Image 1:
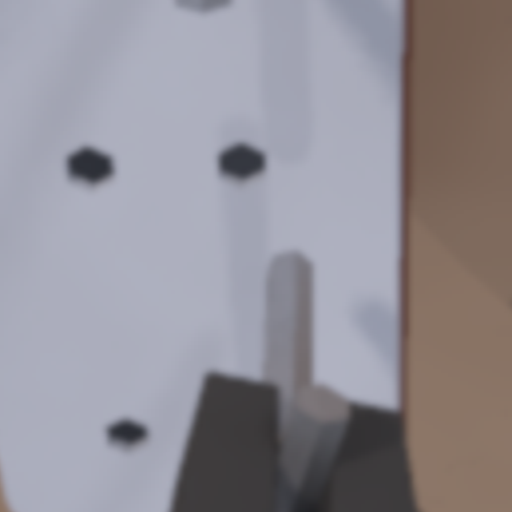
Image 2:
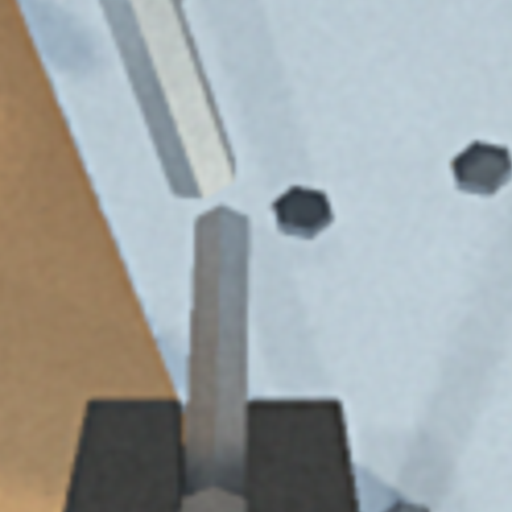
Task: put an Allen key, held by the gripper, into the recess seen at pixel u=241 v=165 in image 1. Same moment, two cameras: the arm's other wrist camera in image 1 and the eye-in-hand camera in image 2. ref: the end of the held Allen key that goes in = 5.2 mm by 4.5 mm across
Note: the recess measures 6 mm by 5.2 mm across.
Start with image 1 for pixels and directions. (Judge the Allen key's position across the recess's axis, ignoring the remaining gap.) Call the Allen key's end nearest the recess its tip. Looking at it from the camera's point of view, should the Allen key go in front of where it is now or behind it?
front
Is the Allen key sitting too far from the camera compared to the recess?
Yes
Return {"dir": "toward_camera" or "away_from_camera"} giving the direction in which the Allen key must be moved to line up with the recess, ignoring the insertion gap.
{"dir": "toward_camera"}
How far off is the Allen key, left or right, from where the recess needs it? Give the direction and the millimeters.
5.5 mm right
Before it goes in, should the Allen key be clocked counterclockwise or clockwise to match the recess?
counterclockwise
